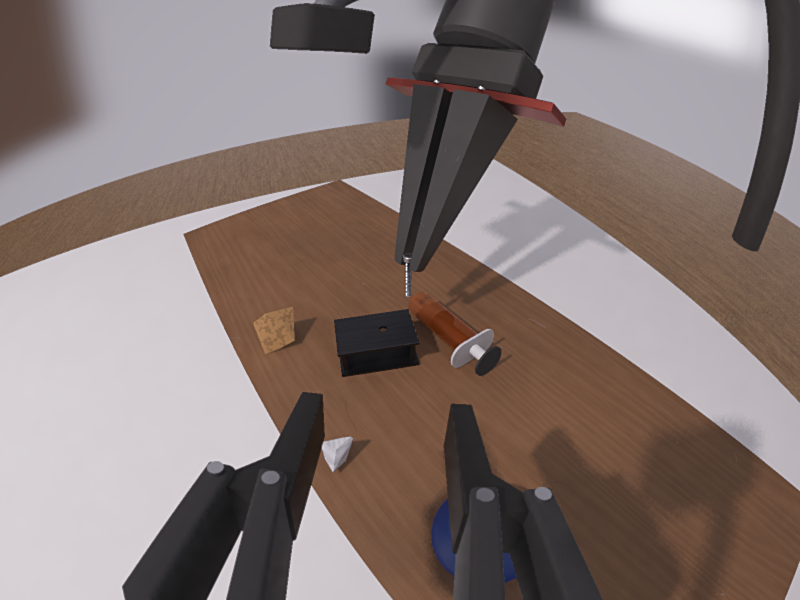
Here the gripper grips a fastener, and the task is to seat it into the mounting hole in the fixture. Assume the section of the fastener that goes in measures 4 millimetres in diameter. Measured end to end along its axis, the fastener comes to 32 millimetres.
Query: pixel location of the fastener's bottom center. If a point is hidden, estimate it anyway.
(408, 295)
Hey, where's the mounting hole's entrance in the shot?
(383, 328)
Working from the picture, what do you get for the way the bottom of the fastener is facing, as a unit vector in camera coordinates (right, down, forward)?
[-0.01, 0.80, 0.59]
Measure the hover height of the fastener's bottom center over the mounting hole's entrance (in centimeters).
1.10 cm
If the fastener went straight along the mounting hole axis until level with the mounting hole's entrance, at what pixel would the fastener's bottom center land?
(408, 307)
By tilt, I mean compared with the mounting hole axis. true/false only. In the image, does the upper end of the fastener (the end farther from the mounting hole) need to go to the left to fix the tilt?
true
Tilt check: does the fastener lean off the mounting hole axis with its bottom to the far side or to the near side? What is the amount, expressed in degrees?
Near side, 2 degrees
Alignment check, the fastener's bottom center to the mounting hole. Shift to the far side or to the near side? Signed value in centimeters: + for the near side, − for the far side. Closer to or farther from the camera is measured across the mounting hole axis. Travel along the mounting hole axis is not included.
2.02
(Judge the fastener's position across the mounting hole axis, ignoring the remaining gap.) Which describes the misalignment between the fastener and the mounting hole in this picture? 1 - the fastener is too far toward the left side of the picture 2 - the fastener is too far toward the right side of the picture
2
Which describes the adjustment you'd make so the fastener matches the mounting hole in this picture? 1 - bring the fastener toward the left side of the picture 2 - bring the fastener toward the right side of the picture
1
